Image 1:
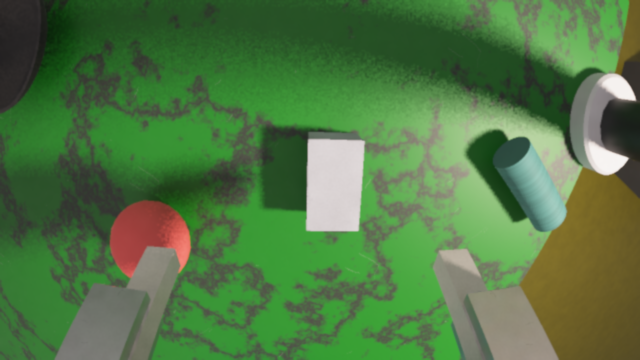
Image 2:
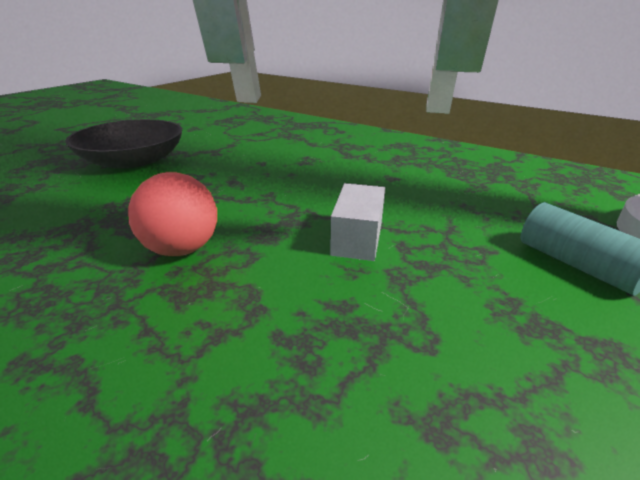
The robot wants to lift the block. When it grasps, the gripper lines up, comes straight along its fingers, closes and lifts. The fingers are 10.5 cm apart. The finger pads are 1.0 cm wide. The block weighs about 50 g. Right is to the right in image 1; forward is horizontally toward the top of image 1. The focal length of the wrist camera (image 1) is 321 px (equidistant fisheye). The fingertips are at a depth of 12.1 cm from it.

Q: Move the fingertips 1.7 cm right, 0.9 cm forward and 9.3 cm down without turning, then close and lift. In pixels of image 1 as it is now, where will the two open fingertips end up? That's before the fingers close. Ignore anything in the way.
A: [253, 174] and [411, 176]

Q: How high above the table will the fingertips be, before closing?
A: 0.8 cm

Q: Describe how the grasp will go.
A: It's held firmly, and lifts cleanly.
